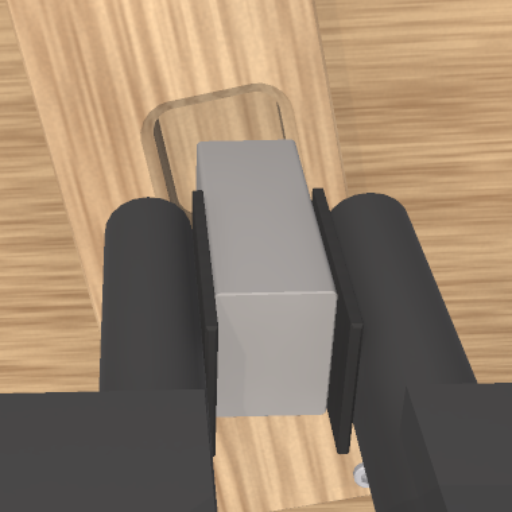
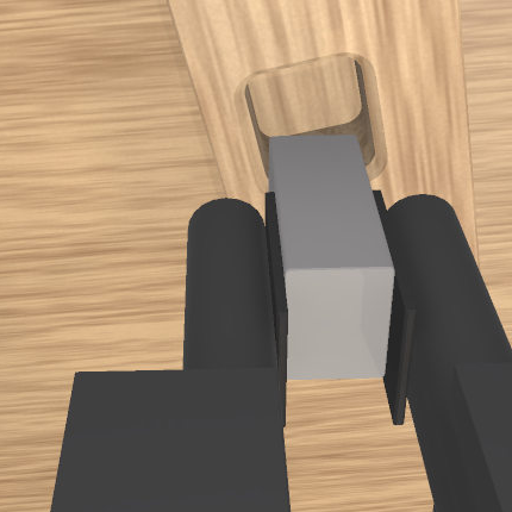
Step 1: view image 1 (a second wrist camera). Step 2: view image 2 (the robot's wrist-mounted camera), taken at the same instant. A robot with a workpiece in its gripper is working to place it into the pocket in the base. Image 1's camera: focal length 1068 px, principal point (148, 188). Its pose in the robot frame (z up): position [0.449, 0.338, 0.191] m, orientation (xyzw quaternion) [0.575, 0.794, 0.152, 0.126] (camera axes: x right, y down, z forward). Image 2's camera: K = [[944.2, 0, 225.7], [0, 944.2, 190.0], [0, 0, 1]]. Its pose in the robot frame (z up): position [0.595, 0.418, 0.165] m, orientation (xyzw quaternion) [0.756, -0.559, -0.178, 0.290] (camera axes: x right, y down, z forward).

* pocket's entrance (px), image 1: (228, 177)
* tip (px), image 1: (244, 196)
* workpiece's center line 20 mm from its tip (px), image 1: (257, 274)
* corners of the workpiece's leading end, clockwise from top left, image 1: (196, 140), (295, 138), (288, 248), (195, 250)
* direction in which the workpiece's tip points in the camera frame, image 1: [-0.01, -0.52, 0.86]
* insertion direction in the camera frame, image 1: [0.02, -0.39, 0.92]
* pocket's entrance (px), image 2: (313, 130)
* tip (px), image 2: (311, 185)
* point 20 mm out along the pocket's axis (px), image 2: (328, 203)
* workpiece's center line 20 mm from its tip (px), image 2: (323, 253)
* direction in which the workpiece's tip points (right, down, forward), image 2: [-0.01, -0.52, 0.86]
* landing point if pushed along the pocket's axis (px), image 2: (302, 140)
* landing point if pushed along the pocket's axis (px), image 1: (239, 165)

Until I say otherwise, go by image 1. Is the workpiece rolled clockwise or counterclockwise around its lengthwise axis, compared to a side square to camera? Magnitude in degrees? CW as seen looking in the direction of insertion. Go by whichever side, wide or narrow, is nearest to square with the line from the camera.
10° clockwise

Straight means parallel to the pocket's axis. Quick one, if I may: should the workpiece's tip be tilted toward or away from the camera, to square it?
Away

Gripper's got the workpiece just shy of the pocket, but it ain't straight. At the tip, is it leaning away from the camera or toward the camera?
Toward

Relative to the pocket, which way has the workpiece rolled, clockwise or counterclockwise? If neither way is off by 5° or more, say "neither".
clockwise

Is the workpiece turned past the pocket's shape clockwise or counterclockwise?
clockwise

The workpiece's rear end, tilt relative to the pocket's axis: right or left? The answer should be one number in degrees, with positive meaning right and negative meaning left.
1

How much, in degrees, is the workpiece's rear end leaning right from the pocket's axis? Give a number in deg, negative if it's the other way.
1

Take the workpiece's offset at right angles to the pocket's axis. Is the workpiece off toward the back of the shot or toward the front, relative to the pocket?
Toward the front

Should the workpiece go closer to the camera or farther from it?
Farther
